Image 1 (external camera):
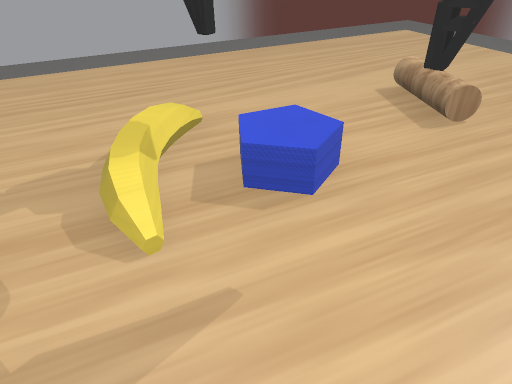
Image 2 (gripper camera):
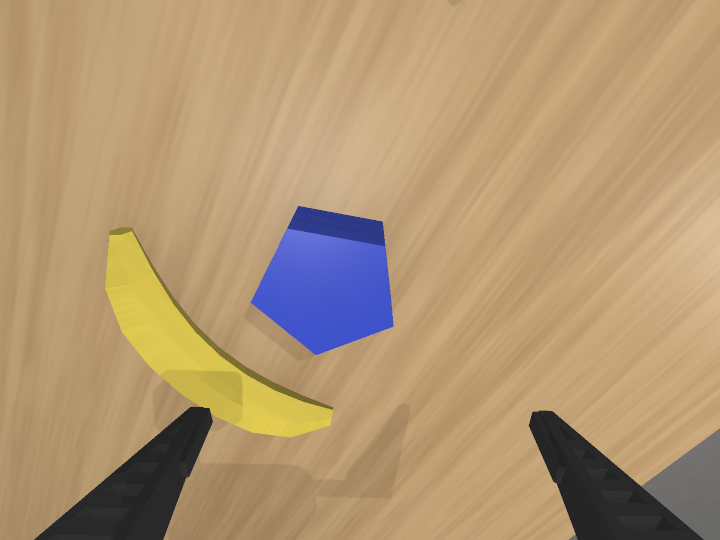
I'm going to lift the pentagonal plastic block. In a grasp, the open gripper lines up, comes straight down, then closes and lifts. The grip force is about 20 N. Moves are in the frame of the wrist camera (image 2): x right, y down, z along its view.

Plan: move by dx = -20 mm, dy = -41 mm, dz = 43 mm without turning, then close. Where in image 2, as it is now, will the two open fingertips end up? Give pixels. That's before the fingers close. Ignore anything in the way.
(202, 282) and (439, 283)

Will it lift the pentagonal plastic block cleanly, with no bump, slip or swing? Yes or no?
Yes

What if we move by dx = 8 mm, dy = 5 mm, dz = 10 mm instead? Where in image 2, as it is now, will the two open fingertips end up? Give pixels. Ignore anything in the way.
(244, 419) and (540, 423)

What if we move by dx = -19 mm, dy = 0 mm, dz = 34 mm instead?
(196, 384) and (447, 386)

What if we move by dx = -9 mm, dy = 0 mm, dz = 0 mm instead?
(184, 414) and (502, 417)

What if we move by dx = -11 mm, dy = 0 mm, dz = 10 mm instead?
(192, 403) and (486, 406)

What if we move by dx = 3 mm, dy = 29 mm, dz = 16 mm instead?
(237, 476) and (519, 480)

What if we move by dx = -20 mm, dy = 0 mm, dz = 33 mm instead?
(194, 384) and (445, 387)

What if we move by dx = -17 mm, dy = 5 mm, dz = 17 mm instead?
(183, 410) and (463, 414)
